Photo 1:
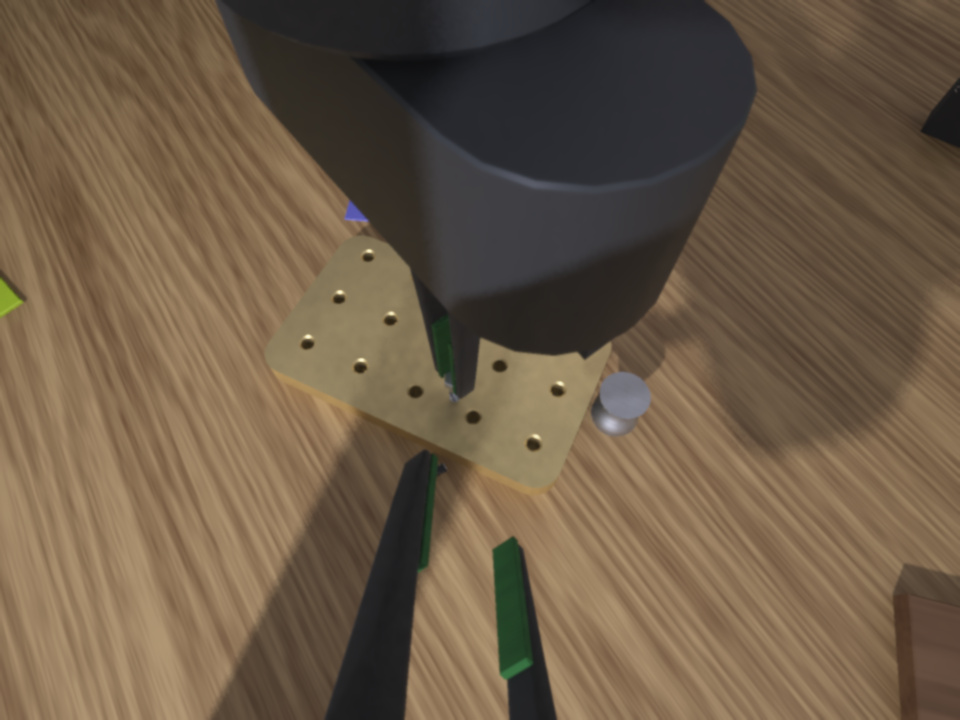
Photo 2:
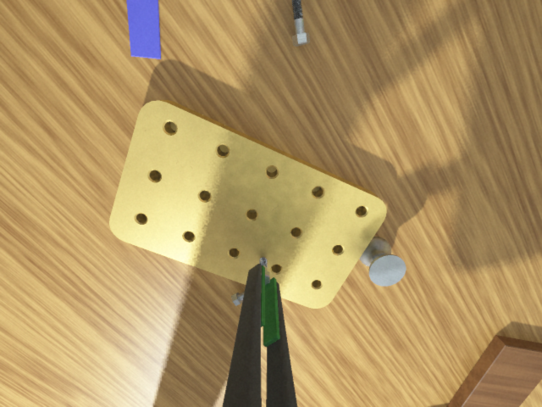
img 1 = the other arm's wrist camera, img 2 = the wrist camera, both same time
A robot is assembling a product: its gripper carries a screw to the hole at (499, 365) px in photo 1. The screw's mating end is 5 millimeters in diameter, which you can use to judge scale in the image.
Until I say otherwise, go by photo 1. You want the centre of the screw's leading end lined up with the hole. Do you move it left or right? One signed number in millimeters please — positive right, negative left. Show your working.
Tip at (454, 397), hole at (499, 365)
Gap along the axis ≈ 2.2 mm
Pushed straight in, it lands at (455, 399)
Its miss has a component of 44.7 px left
Scale that way ≈ 2.1 px/mm
Offset = 44.7 / 2.1 = 21.3 mm
Final answer: 21.3

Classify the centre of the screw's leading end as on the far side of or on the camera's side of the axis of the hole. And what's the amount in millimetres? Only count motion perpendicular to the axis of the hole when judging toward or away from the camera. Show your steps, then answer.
Photo 1: tip at (454, 397), hole at (499, 365)
Photo 2: tip at (263, 260), hole at (296, 233)
Let g be the gap along the axis, d the offset away from photo 1's camera, and s the offset to the right in photo 1
s ≈ -21.3 mm
In photo 1 it looks -16.4 mm out along the axis: 0.45 g + 0.89 d + 0.08 s = -16.4
In photo 2 it looks 12.6 mm out along the axis: 0.47 g - 0.86 d + 0.18 s = 12.6
Solving: g = 2.5 mm, d = -17.8 mm
Final answer: camera's side, 17.8 mm
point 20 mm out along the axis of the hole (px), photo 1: (501, 345)
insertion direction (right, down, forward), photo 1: [0.00, 0.46, 0.89]
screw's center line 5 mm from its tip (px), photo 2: (263, 264)
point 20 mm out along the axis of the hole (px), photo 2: (299, 249)
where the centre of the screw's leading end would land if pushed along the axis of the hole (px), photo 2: (263, 258)
